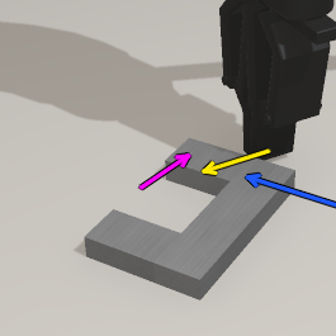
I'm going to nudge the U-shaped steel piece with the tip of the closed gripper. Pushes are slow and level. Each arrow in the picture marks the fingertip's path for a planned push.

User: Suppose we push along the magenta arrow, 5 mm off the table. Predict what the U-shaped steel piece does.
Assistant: It slides, and turns clockwise by about 25° (seen from above).
